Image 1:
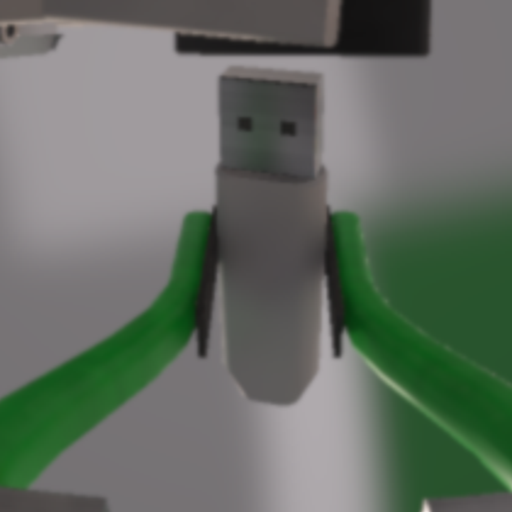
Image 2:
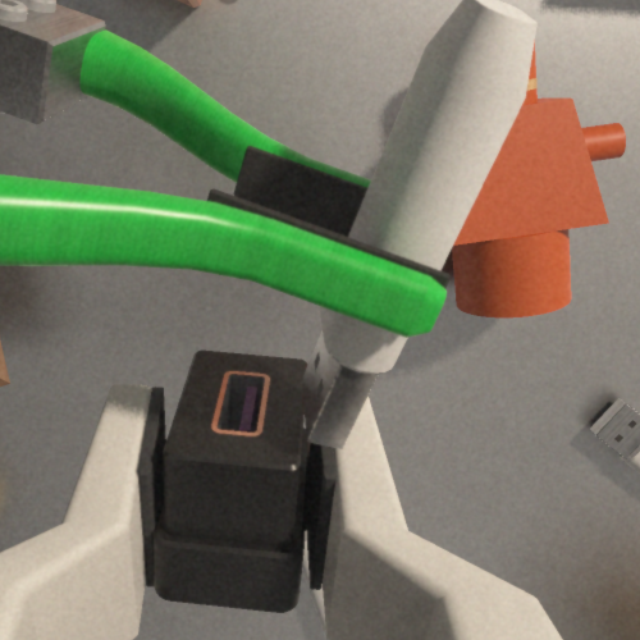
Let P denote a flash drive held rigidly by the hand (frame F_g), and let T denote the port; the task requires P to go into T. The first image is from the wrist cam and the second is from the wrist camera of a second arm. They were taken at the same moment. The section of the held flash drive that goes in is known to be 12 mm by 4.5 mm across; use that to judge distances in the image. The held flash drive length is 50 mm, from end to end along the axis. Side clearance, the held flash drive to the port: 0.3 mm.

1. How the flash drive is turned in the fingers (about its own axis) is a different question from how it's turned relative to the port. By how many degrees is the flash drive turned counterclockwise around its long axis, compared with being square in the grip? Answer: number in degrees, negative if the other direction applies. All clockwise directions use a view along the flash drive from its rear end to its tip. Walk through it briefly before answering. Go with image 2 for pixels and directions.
Across its tip, its midline runs from [303, 409] to [337, 417]
Square in the fingers, that would run from [303, 406] to [337, 420]
So it's rolled about 14° counterclockwise
Answer: 14
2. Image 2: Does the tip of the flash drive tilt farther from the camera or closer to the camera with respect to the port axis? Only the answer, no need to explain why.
farther
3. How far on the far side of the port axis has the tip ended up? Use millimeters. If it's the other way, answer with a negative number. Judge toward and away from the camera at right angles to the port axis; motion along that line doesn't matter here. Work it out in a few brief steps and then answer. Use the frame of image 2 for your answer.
Image 2: tip at [320, 413], port at [242, 401]
Image 1: tip at [271, 74], port at [307, 51]
Let g be the gap along the axis, d the offset away from image 2's camera, and s the offset to the right in image 2
s ≈ 10.1 mm
In image 2 it looks -1.0 mm out along the axis: 0.81 g + 0.59 d - 0.04 s = -1.0
In image 1 it looks -4.2 mm across the axis (right is positive): 0.99 d + 0.13 s = -4.2
Solving: g = 3.3 mm, d = -5.6 mm
Answer: -5.6
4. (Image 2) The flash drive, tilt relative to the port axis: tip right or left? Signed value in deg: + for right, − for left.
-14
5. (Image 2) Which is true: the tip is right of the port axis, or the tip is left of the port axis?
right
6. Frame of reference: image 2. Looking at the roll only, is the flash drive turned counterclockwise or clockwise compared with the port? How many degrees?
7° counterclockwise
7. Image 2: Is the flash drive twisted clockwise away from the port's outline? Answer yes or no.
No
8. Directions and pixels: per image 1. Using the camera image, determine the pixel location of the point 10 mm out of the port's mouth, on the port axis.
[306, 148]
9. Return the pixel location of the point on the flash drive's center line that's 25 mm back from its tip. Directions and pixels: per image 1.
[271, 254]
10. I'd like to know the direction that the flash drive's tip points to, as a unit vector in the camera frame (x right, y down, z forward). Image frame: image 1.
[0.00, -0.93, -0.36]
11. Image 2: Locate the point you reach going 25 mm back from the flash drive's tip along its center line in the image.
[397, 242]
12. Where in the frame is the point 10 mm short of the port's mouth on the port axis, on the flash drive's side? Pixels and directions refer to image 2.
[244, 337]
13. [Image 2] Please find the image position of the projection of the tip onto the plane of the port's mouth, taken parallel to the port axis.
[318, 434]
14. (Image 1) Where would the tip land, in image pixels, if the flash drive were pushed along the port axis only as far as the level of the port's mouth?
[271, 47]
